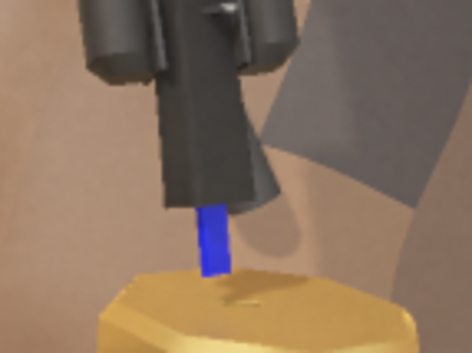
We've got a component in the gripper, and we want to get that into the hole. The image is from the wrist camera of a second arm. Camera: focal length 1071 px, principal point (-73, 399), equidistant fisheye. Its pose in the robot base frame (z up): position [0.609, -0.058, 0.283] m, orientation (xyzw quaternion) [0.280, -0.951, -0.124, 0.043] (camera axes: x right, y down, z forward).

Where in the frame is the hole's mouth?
(242, 302)
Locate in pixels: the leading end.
(216, 274)
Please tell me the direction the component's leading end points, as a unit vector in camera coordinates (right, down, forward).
[0.12, 0.97, 0.21]
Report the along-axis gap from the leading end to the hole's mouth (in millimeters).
3.4
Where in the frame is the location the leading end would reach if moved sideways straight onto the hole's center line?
(244, 272)
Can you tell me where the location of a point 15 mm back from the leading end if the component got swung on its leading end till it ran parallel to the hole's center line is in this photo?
(225, 137)
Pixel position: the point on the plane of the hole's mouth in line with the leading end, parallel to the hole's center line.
(214, 305)
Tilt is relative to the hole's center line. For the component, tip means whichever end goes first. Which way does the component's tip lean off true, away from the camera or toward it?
Toward
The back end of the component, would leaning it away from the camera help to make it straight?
No
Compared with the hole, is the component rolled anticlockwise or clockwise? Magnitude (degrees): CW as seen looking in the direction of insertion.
Unclear from this view: somewhere between 15° anticlockwise and 56° anticlockwise. I'd look again from closer, or from another side.
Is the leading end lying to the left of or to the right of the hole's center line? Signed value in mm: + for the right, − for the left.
-3.1
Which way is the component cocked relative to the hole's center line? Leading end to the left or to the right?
right
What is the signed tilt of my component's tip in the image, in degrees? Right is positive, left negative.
9°
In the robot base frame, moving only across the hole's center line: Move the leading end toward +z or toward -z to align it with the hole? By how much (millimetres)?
1.0 mm -z
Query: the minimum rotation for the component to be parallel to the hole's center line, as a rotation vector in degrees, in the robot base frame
[-7, -6, -7]
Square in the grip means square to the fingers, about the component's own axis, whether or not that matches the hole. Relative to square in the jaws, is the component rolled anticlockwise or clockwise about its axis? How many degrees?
Unclear from this view: probably between 11° anticlockwise and 52° anticlockwise. A closer look or another angle would help.
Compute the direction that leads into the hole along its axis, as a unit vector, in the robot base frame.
[-0.54, 0.83, -0.10]
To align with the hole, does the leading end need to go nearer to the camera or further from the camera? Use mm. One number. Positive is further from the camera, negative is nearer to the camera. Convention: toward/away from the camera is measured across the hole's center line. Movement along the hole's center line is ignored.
+2.0
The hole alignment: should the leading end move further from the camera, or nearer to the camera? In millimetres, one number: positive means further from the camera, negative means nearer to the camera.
+2.0
